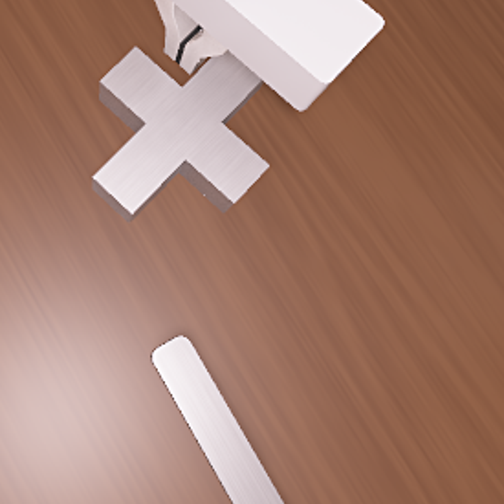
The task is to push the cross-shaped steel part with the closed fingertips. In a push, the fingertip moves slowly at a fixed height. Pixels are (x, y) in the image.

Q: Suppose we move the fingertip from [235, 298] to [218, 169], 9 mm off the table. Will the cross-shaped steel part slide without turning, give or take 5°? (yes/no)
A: no
